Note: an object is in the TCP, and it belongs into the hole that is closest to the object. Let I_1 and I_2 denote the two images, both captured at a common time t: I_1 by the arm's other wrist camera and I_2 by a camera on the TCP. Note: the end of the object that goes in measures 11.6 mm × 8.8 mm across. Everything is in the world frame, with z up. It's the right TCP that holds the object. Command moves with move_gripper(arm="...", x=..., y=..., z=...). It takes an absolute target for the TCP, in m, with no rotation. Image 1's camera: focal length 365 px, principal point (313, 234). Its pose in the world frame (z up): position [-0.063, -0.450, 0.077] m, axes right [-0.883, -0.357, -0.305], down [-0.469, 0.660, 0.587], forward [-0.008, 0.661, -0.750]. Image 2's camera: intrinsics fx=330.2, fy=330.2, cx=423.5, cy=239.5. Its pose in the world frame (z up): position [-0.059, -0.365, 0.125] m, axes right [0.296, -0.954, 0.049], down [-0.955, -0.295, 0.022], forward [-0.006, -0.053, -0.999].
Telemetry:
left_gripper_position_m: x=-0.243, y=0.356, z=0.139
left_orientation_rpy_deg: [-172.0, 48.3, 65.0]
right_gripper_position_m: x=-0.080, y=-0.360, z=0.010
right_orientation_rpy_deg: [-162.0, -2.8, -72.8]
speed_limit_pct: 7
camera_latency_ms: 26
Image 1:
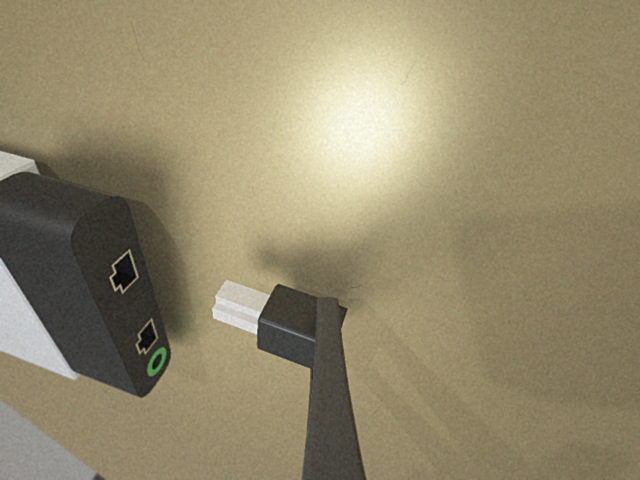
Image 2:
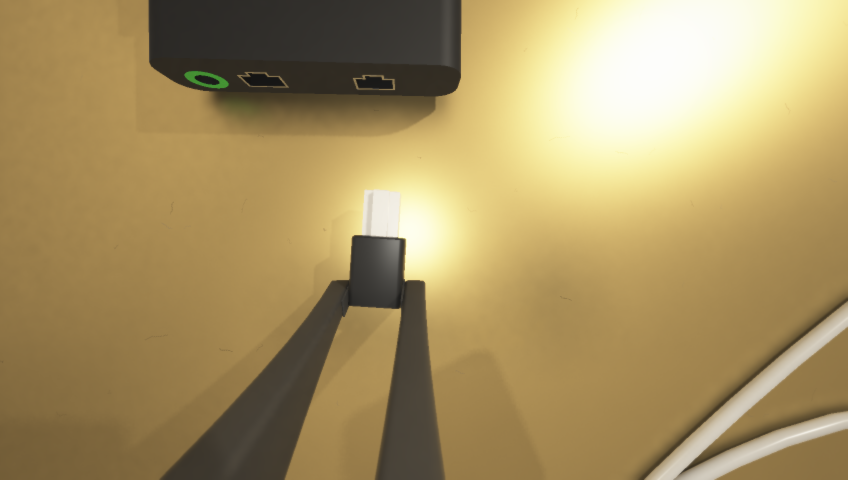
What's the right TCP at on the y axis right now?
-0.360 m
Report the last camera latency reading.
26 ms
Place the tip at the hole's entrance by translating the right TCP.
move_gripper(arm="right", x=-0.046, y=-0.347, z=0.009)
